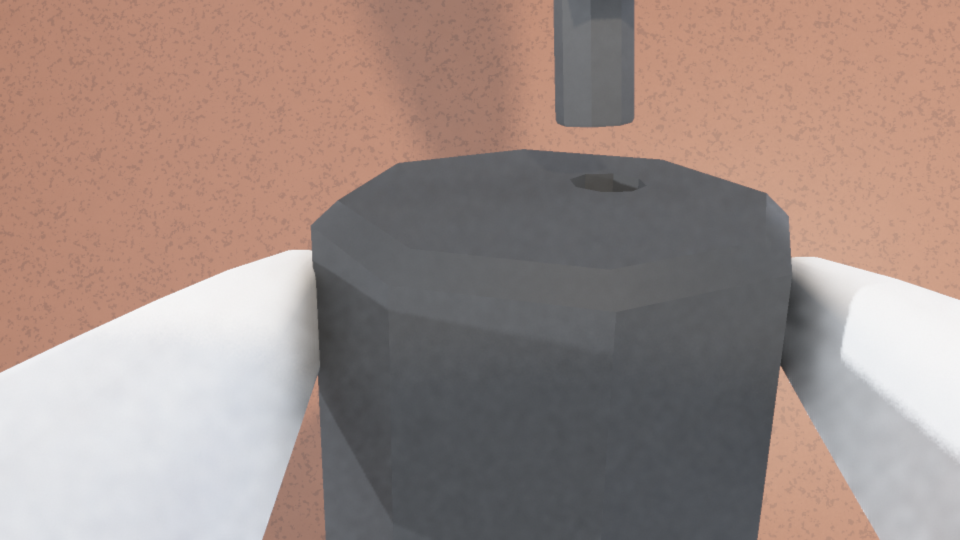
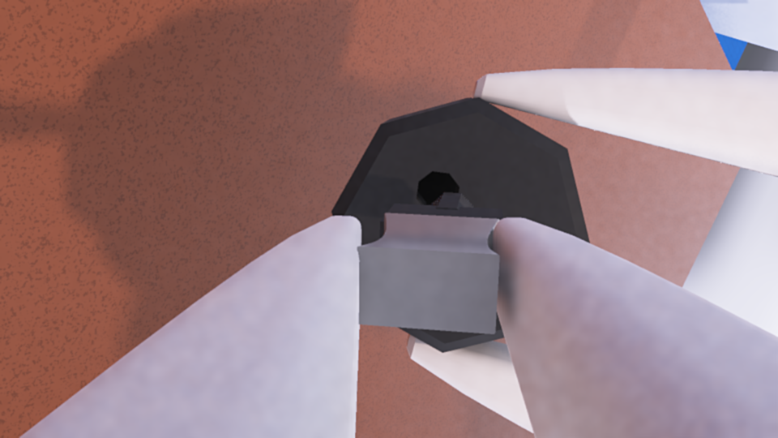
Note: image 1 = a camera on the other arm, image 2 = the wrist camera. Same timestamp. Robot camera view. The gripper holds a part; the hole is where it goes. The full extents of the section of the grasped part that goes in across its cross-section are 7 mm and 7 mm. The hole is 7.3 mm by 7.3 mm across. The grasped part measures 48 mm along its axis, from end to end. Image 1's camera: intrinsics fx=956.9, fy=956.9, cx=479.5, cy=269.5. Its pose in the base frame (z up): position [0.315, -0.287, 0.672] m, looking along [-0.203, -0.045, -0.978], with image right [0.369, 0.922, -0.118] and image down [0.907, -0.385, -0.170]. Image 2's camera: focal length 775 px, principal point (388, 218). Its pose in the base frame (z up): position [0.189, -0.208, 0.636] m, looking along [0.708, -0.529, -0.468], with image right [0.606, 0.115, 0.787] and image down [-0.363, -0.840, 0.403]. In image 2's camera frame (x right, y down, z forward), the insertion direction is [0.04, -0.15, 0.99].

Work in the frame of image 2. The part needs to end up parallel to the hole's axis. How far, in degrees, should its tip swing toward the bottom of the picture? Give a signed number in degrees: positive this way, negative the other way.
2
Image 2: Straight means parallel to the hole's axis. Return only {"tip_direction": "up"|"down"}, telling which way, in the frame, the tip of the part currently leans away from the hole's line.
{"tip_direction": "up"}
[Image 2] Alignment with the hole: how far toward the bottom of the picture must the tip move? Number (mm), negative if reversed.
-2.6
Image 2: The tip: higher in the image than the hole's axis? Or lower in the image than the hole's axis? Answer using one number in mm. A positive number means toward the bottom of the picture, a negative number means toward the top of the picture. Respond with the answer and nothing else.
2.6
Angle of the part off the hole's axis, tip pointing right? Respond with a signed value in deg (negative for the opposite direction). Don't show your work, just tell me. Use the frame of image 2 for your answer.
5
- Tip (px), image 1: (594, 123)
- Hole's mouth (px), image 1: (607, 182)
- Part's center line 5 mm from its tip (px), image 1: (594, 70)
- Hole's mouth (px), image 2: (437, 192)
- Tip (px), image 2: (452, 213)
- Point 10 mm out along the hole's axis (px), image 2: (439, 200)
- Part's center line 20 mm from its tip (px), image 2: (443, 237)
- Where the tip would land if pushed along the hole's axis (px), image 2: (450, 207)
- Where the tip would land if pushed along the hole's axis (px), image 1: (590, 189)
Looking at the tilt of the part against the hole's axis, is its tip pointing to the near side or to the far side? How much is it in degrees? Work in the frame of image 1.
4 degrees to the near side
